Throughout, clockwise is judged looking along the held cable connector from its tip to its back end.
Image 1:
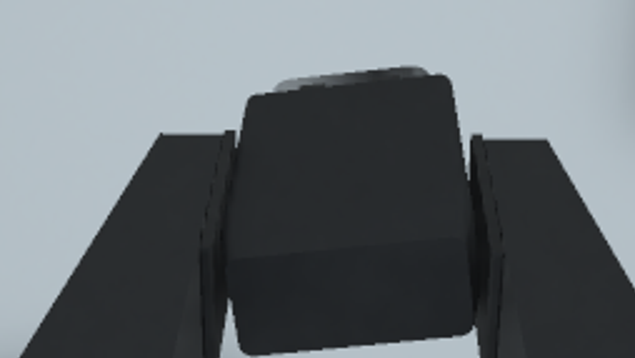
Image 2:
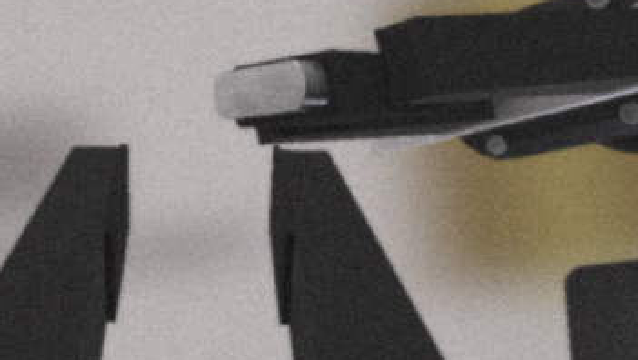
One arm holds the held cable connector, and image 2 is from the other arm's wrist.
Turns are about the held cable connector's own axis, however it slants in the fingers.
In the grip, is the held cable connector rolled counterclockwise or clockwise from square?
clockwise
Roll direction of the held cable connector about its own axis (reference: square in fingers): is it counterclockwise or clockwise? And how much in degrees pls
clockwise, 7.8°
